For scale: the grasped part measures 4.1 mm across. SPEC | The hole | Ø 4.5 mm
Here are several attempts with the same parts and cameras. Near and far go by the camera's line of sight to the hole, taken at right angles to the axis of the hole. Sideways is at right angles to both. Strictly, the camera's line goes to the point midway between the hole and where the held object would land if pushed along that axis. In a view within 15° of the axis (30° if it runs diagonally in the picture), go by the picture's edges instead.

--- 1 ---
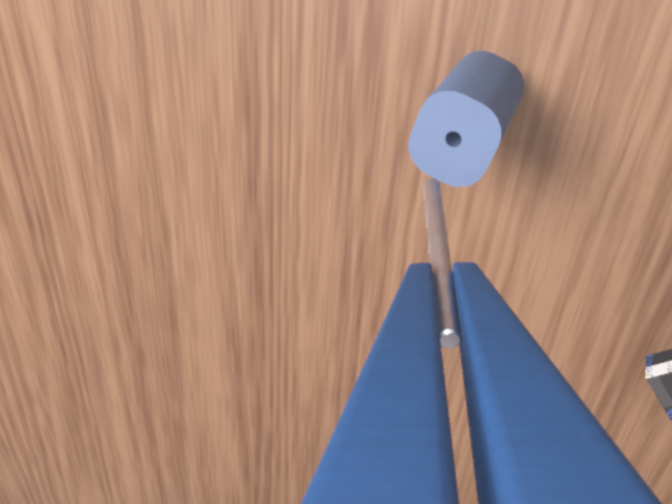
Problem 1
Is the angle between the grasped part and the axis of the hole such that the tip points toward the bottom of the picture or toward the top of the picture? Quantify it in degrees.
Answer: 1 degree up

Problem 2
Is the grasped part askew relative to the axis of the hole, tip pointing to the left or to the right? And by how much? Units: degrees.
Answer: 18 degrees left

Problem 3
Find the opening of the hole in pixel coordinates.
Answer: [453, 139]

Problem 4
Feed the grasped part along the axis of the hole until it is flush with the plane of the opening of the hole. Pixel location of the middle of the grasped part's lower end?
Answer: [453, 149]

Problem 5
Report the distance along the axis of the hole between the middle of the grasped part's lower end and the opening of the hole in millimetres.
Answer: 22.7 mm

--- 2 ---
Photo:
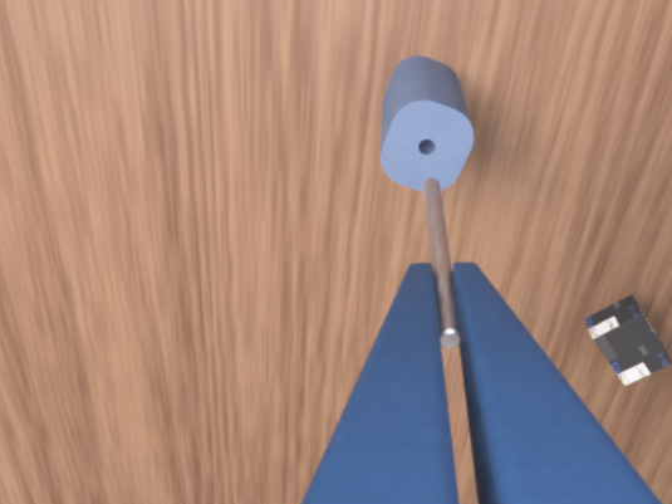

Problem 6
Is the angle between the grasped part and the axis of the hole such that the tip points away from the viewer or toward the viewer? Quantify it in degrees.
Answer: 0 degrees

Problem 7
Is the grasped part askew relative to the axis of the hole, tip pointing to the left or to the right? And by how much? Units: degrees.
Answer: 0 degrees

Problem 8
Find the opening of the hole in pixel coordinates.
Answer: [426, 147]

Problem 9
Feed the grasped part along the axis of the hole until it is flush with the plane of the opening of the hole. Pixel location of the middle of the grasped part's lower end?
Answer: [426, 147]

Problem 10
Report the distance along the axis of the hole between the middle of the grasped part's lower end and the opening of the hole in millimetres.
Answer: 22.8 mm

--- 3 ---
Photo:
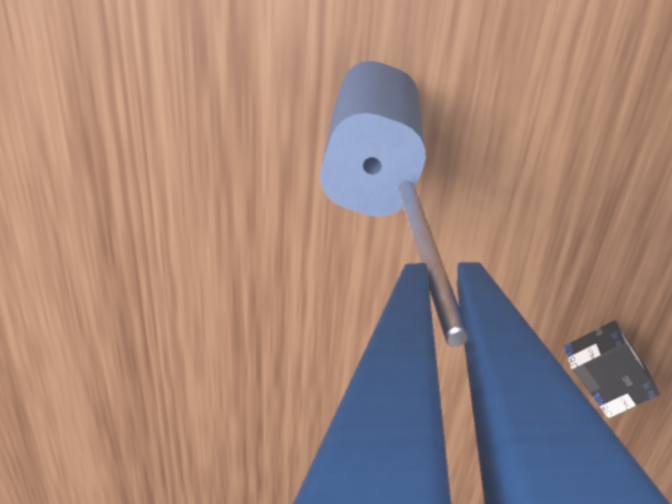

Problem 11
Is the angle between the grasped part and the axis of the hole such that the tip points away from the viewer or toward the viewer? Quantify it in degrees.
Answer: 1 degree away

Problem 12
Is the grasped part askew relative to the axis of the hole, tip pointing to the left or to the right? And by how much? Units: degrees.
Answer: 7 degrees left

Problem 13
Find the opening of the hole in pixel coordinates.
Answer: [372, 165]

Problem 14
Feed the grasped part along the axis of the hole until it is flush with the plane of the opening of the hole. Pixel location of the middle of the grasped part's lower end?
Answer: [405, 184]

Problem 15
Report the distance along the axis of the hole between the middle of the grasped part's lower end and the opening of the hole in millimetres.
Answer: 1.5 mm

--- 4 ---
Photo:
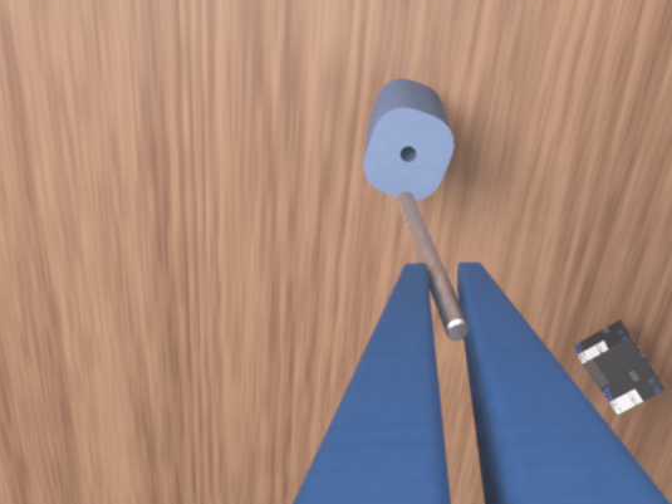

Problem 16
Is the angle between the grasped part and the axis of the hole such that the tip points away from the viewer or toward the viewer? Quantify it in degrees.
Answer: 2 degrees toward

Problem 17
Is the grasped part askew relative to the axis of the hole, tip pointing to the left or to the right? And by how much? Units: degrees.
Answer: 8 degrees left

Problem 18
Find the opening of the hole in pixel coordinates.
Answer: [408, 154]

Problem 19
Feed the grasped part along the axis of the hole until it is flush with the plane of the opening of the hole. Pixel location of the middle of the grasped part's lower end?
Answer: [403, 163]

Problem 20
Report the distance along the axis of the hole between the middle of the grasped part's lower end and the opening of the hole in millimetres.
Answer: 27.2 mm

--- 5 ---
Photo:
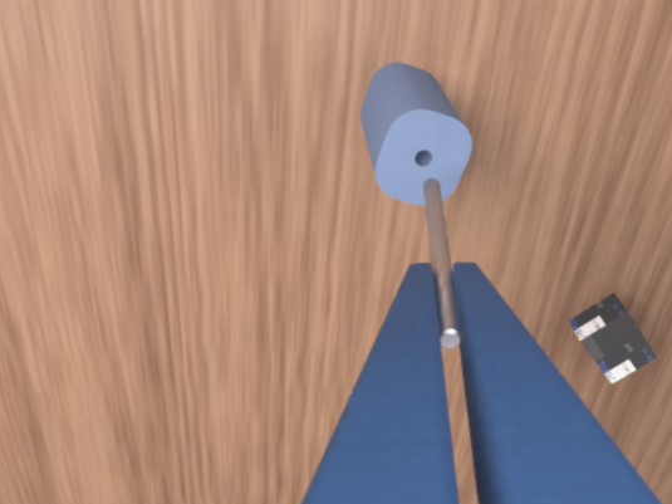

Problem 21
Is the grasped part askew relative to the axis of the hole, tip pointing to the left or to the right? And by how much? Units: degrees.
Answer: 7 degrees right

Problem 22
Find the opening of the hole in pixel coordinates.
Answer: [423, 158]

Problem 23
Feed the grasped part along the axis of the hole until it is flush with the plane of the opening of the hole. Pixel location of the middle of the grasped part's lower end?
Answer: [421, 162]

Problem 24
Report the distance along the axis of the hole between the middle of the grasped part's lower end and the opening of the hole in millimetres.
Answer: 13.1 mm
